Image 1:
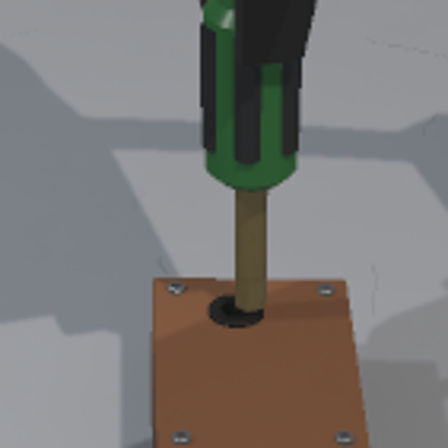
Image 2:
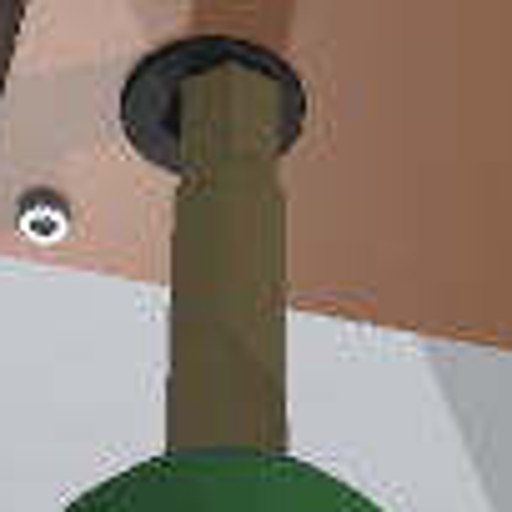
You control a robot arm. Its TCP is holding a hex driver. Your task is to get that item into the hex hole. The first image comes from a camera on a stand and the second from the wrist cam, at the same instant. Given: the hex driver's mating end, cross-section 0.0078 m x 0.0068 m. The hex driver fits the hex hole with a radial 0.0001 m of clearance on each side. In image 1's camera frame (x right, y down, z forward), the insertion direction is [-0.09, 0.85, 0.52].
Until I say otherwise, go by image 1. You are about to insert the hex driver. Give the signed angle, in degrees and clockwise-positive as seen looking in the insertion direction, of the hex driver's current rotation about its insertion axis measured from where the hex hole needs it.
-15°

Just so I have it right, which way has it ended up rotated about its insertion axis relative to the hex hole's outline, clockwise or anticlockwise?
Anticlockwise

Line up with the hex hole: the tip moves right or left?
left

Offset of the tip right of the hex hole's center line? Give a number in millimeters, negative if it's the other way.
3.5

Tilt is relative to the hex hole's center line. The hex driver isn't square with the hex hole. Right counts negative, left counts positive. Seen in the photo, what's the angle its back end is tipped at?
2°

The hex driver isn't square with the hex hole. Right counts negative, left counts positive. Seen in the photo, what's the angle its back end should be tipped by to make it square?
-2°
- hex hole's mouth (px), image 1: [236, 308]
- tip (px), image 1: [250, 304]
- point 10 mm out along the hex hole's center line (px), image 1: [237, 274]
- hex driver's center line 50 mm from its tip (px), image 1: [251, 126]
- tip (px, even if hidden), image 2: [230, 97]
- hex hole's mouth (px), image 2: [212, 117]
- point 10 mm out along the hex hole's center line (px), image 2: [212, 214]
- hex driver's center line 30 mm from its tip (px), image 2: [226, 431]
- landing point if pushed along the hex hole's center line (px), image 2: [230, 83]
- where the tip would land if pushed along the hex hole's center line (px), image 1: [250, 309]
